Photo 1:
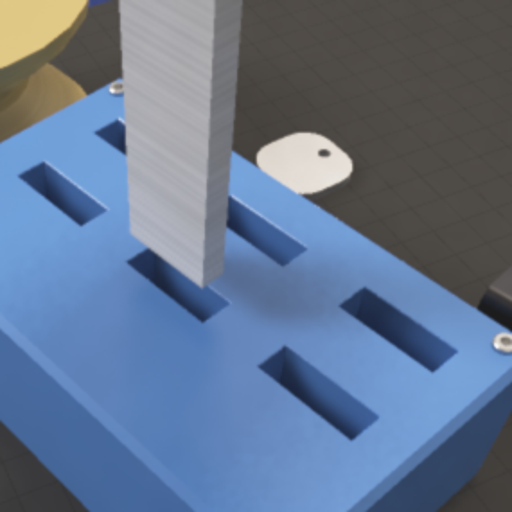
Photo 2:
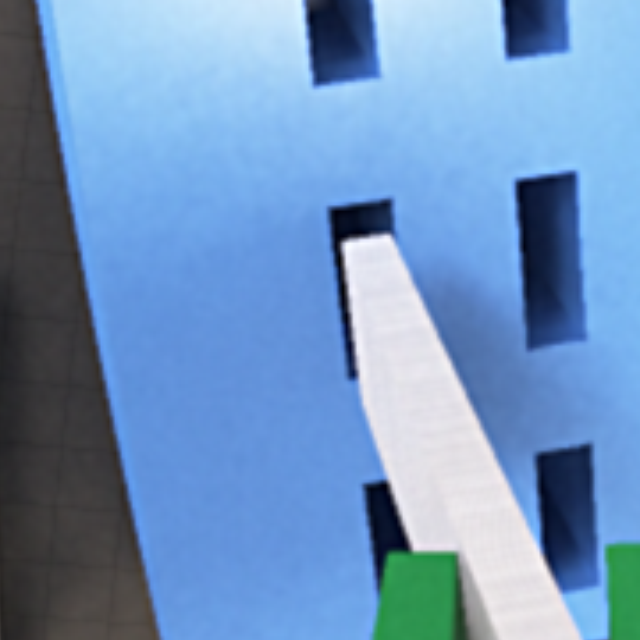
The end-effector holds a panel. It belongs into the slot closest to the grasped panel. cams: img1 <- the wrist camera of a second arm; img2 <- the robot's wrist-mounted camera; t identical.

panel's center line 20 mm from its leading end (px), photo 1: (176, 169)
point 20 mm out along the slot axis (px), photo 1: (179, 204)
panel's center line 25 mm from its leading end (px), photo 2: (413, 416)
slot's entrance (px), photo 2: (370, 291)
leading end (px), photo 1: (175, 254)
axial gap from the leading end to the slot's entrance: 8.0 mm
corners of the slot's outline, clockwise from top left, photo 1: (126, 261), (153, 244), (230, 302), (202, 322)
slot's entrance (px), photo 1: (177, 281)
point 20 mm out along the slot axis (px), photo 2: (398, 362)
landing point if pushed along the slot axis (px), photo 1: (175, 283)
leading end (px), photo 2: (375, 319)
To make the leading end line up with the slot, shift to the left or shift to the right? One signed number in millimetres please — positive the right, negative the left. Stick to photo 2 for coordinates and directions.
0.6
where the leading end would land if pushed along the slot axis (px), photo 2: (365, 292)
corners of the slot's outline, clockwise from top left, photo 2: (328, 208), (392, 198), (410, 370), (349, 381)
